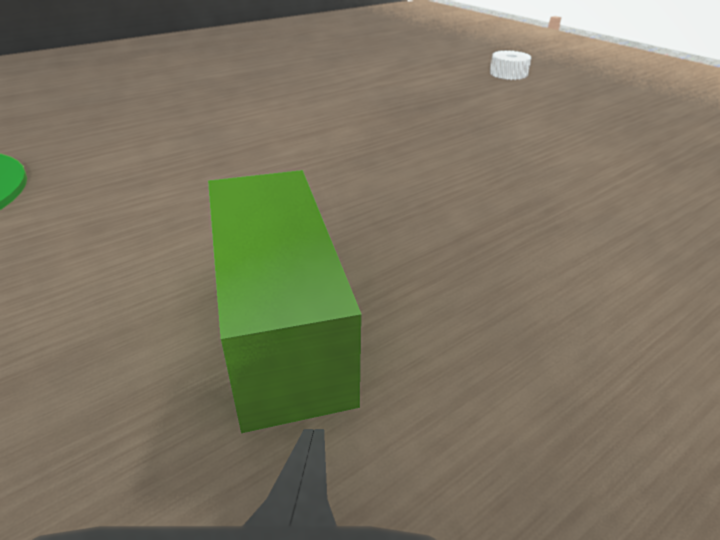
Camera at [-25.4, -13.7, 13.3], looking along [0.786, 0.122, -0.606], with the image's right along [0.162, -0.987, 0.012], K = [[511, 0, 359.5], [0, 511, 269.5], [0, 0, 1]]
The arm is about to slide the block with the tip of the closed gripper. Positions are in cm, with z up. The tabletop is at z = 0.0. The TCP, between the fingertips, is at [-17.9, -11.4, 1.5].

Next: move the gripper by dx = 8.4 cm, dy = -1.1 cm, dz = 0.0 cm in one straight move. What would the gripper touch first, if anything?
The block

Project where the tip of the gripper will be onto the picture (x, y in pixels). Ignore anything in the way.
[391, 263]

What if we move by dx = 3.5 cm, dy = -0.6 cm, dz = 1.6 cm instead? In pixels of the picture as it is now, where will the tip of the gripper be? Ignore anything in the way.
[359, 316]
